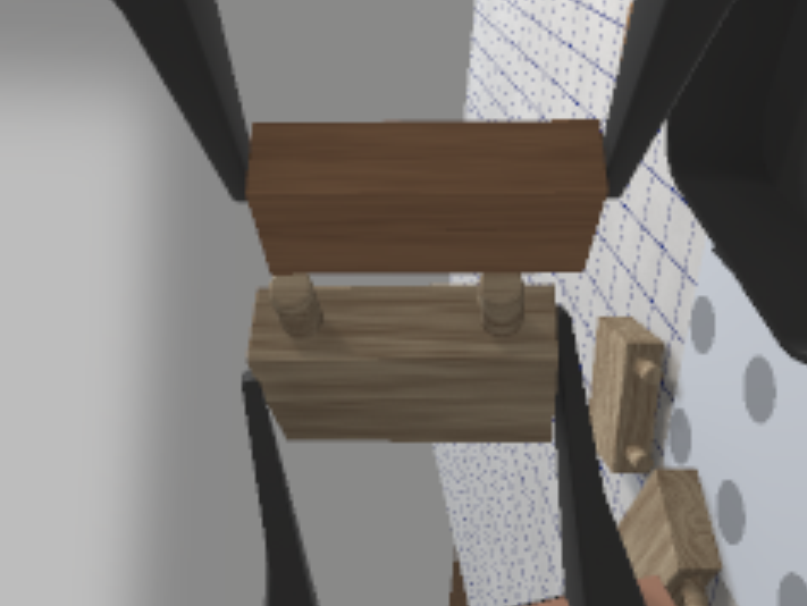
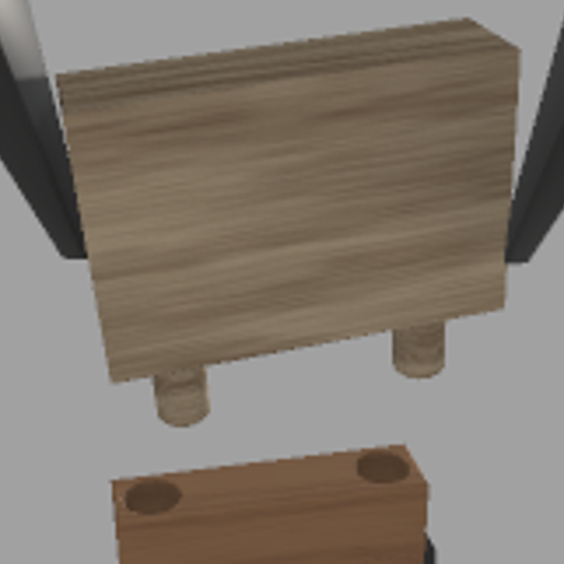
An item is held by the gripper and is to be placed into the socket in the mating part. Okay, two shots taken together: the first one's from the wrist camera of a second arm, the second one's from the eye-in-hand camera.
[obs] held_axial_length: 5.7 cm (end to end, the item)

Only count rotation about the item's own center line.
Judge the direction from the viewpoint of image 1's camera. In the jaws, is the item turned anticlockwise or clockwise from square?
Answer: Clockwise

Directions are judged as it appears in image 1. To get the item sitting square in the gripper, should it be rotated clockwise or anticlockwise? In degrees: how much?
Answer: Anticlockwise, 15°
